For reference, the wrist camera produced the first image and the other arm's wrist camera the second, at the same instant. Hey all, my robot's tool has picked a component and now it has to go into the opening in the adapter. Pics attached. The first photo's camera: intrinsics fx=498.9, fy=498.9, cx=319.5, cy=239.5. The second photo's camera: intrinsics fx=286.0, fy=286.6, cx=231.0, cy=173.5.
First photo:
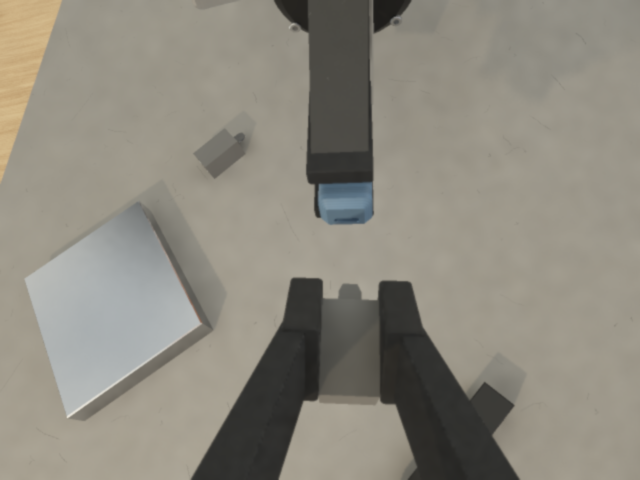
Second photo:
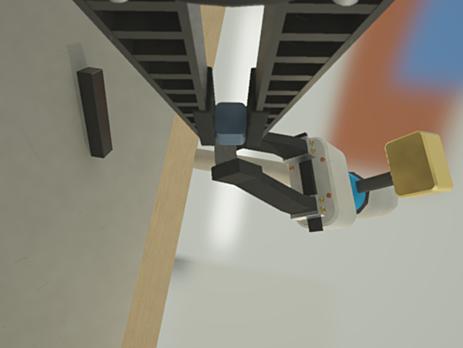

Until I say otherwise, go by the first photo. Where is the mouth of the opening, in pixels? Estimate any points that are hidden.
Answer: [347, 220]

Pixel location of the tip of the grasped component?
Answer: [350, 284]

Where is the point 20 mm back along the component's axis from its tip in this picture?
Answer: [349, 350]

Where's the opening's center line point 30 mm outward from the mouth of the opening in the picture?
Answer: [347, 311]

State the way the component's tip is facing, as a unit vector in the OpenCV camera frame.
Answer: [0.04, -0.89, 0.45]

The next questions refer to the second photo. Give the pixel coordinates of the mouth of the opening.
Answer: [226, 131]

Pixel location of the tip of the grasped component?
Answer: [225, 144]

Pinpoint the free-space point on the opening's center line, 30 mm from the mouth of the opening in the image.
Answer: [228, 151]

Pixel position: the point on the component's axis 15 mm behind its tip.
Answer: [225, 153]

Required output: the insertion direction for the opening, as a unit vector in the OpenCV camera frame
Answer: [-0.01, -0.27, -0.96]

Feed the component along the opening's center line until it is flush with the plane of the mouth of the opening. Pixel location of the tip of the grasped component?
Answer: [223, 129]

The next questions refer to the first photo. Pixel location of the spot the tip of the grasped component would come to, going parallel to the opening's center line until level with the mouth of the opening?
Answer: [349, 222]

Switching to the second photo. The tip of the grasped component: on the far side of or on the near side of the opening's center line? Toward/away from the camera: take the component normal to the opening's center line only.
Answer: far side

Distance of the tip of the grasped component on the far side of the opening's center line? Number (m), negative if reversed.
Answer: 0.0009

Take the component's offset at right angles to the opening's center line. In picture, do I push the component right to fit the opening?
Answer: Yes

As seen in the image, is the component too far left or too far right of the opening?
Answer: Too far left

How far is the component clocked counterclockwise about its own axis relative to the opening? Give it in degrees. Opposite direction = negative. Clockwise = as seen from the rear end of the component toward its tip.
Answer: -5
